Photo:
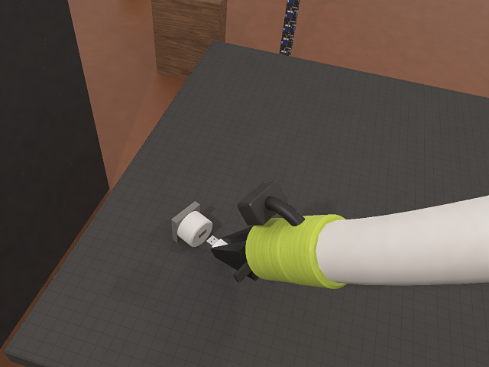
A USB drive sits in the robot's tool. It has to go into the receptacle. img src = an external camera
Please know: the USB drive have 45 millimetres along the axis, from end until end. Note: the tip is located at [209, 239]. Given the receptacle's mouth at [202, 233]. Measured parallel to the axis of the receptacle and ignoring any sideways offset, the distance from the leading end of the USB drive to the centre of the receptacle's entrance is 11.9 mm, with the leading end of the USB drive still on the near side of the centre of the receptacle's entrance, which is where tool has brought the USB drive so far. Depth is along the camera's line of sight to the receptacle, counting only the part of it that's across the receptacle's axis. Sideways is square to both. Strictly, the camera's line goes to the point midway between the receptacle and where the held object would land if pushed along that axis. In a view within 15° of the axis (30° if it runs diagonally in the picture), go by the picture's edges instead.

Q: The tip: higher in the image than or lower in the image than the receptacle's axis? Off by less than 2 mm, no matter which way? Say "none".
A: none
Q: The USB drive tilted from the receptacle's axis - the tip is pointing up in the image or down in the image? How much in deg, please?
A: 1.6° down
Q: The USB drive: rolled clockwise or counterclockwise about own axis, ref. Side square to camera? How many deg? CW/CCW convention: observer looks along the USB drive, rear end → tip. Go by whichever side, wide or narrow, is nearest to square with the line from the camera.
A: Hard to tell from this view: probably between 59.0° clockwise and 9.0° clockwise. I'd look again from closer, or from another side.
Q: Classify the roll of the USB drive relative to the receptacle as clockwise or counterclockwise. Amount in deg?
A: Hard to tell from this view: probably between 26.0° clockwise and 24.0° counterclockwise. A closer look or another angle would help.
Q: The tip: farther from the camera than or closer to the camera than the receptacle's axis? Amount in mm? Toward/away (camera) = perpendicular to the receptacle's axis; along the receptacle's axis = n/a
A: Unclear from this view: somewhere between 8.0 mm closer and 5.0 mm farther. A closer look or another angle would help.
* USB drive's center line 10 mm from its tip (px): [215, 243]
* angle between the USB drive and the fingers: 42.3°
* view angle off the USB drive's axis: 66.4°
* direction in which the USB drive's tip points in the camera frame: [-0.77, -0.49, 0.42]
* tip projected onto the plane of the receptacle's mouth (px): [202, 233]
